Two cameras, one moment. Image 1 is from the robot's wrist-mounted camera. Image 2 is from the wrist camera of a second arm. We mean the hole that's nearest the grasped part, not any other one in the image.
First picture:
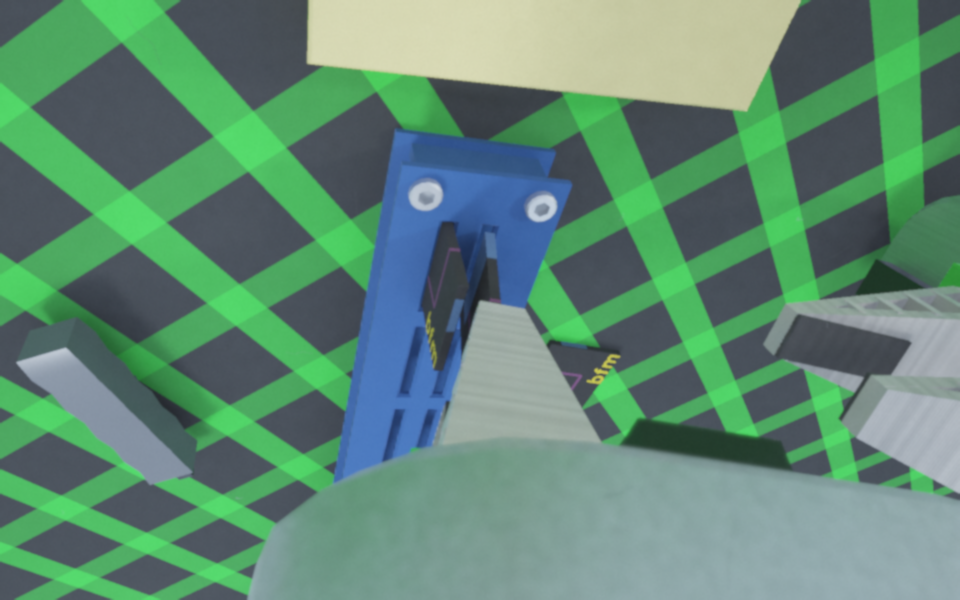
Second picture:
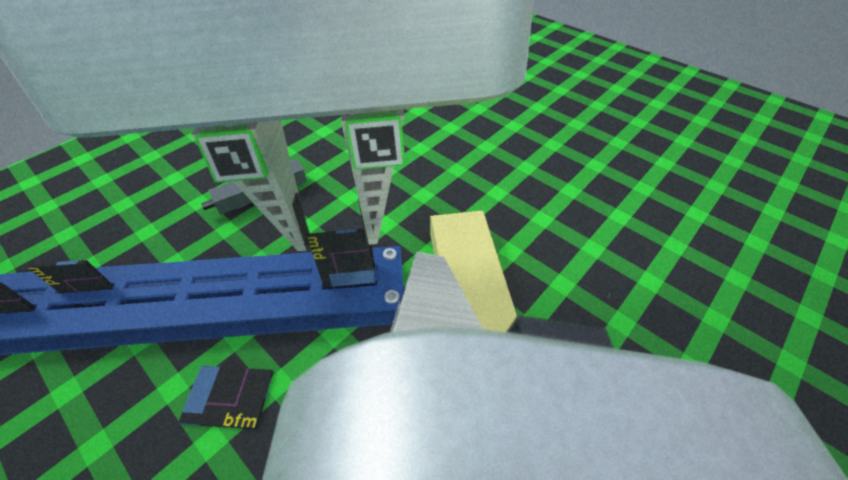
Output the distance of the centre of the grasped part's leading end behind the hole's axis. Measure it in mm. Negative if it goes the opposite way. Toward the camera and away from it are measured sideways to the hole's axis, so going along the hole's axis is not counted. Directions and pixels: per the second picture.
0.0

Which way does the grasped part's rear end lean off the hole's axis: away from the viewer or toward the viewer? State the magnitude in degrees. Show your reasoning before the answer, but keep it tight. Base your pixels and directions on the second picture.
If it were straight, the grasped part would be seen about 35° from end-on
It's seen about 43° from end-on
Its rear end leans 43 - 35 = 8° away from the viewer, so its leading end points toward the viewer
So: Away, 8°
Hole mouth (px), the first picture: (475, 271)
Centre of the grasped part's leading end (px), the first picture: (476, 274)
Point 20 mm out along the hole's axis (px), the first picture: (493, 335)
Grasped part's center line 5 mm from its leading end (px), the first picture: (477, 289)
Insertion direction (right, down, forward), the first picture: [-0.18, -0.67, 0.72]
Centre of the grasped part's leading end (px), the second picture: (349, 283)
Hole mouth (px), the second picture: (349, 284)
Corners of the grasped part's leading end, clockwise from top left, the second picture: (323, 284), (375, 279), (375, 282), (323, 287)
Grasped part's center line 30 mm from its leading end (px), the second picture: (336, 235)
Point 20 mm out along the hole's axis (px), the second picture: (343, 258)
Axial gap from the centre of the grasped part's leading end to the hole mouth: 0.7 mm
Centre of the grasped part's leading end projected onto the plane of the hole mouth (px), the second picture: (349, 284)
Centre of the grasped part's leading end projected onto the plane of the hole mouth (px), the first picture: (475, 272)
